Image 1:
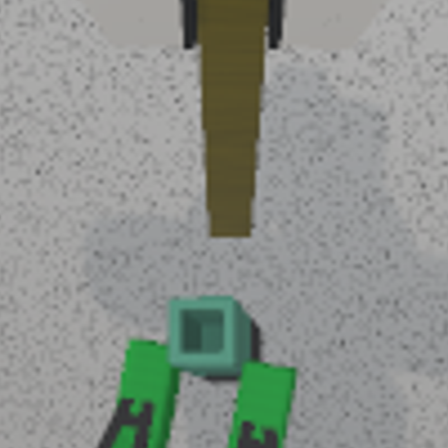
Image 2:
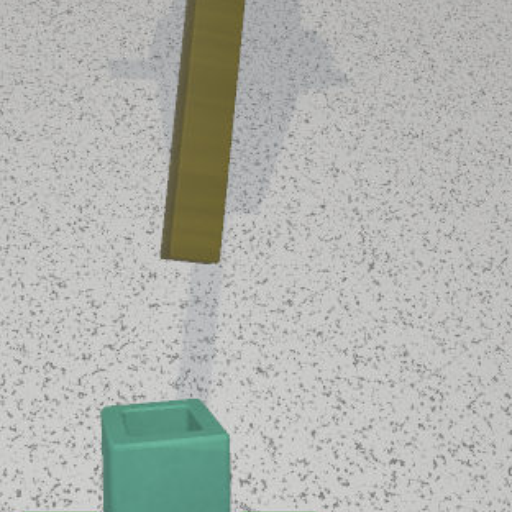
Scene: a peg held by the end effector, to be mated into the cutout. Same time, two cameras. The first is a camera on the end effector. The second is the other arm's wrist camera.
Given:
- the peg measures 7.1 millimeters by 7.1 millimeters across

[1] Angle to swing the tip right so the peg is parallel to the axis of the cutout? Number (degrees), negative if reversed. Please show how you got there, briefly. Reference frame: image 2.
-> Tip at (188, 261)
30 mm back along its center line: (209, 50)
If it were straight, that would be at (184, 40)
The difference has a component of 26.1 px right
At about 7.22 px/mm, that's 26.1 / 7.22 = 3.6 mm
Its tail end leans asin(3.6 / 30) = 7° that way, so its tip points left
Answer: 7

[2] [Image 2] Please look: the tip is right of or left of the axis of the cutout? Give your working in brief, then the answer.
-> Tip at (188, 261), cutout at (160, 419)
Gap along the axis ≈ 15.8 mm
Pushed straight in, it lands at (190, 373)
Its miss has a component of 30.0 px right
Scale that way ≈ 8.0 px/mm
Offset = 30.0 / 8.0 = 3.8 mm
Answer: Right

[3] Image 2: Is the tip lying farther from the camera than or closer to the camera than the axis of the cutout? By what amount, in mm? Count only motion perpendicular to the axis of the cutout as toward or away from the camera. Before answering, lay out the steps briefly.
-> Image 2: tip at (188, 261), cutout at (160, 419)
Image 1: tip at (230, 218), cutout at (201, 330)
Let g be the gap along the axis, d the offset away from image 2's camera, and s the offset to the right in image 2
s ≈ 3.8 mm
In image 2 it looks 20.9 mm out along the axis: 0.94 g + 0.35 d - 0.01 s = 20.9
In image 1 it looks -17.6 mm across the axis (down is positive): -0.9 d - 0.43 s = -17.6
Solving: g = 15.7 mm, d = 17.7 mm
Answer: Farther, 17.7 mm

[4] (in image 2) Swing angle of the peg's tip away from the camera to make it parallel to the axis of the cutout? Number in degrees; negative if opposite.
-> 7
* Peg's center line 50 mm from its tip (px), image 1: (231, 82)
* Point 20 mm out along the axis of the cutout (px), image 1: (180, 314)
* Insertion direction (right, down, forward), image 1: [0.11, 0.19, 0.98]
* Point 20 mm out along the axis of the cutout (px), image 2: (157, 235)
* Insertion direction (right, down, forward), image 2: [0.02, 1.00, 0.07]
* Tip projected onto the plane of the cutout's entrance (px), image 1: (242, 238)

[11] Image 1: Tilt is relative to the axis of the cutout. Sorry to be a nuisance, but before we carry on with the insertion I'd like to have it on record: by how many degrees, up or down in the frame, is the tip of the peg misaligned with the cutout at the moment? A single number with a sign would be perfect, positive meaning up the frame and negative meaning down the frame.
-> -5°

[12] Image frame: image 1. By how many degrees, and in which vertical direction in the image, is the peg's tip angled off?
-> 5° down

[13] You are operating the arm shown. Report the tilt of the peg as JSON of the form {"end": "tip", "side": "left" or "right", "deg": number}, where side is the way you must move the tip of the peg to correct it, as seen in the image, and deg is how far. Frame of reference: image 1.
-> {"end": "tip", "side": "right", "deg": 8}

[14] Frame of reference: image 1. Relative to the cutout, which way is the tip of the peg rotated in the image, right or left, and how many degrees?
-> Left, 8 degrees
